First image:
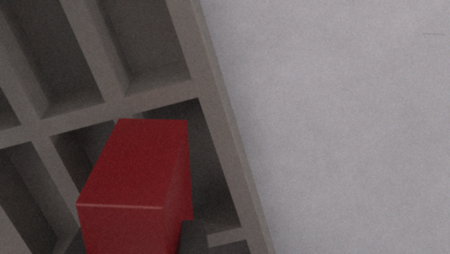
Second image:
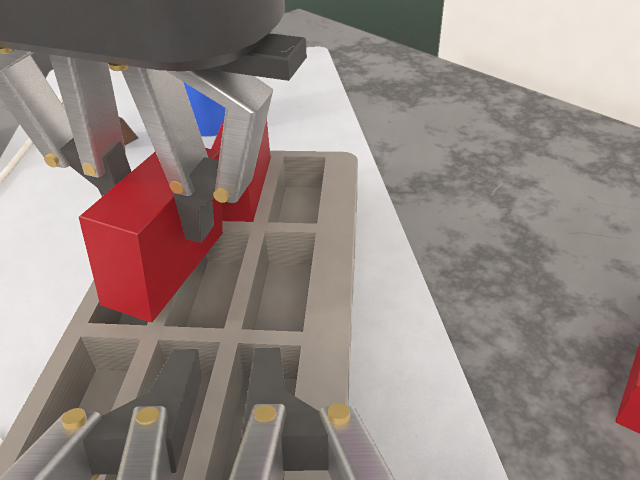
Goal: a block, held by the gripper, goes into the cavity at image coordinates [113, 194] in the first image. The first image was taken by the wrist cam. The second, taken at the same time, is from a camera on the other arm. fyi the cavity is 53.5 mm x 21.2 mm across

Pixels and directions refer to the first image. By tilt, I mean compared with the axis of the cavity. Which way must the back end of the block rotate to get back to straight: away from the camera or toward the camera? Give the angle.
Toward the camera, 3°

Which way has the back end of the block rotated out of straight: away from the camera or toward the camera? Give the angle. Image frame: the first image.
Away from the camera, 3°

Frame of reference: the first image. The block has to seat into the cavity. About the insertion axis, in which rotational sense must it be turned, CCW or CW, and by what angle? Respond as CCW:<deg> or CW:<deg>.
CCW:15

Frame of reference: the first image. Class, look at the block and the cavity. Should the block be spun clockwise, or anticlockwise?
anticlockwise

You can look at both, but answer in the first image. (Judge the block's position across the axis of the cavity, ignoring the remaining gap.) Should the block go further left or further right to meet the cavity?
left

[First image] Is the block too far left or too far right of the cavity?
right

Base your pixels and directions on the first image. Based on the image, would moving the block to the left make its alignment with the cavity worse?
No

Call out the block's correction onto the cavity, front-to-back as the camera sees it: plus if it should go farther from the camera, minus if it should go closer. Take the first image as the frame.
+8.3 mm

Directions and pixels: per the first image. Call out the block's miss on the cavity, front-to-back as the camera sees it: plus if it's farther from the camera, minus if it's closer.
-8.3 mm

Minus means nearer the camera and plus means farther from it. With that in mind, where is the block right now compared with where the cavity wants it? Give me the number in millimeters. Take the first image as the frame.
-8.3 mm

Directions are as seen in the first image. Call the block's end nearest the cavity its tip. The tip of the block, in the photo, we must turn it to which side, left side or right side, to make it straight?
left

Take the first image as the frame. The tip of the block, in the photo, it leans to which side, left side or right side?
right
